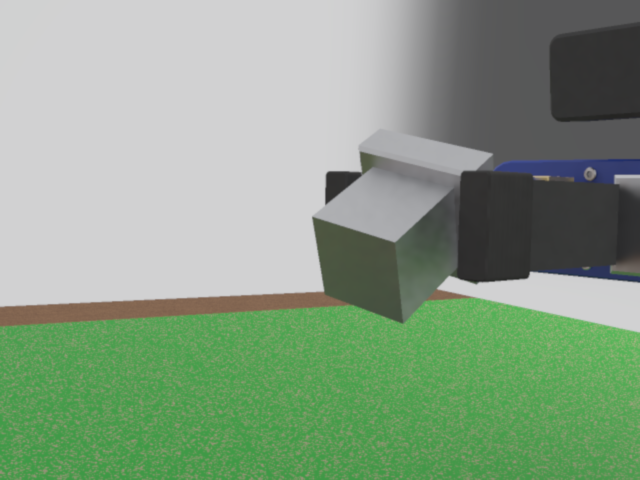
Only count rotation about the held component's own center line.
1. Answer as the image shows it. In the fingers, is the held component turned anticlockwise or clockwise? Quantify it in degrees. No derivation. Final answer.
16° clockwise

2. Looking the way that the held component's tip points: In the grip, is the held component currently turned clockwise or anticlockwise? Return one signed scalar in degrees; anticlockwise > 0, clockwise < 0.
16

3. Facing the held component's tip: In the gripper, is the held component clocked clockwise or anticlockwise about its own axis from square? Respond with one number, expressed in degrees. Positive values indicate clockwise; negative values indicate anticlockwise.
16

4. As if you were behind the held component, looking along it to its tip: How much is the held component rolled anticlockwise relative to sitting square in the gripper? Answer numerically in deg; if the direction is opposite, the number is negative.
16
